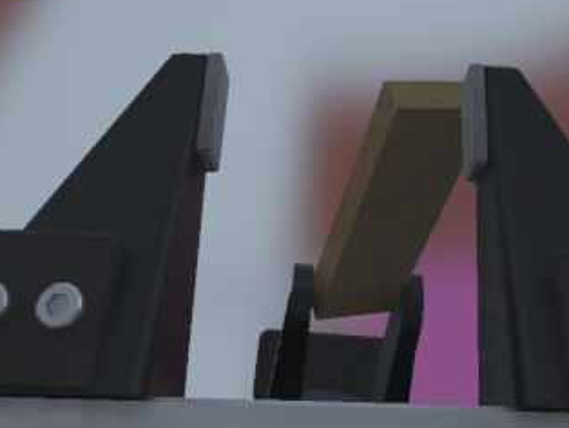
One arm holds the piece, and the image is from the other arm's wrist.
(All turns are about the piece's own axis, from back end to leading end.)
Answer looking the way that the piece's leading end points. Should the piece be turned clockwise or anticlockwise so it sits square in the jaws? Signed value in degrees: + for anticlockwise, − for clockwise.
17
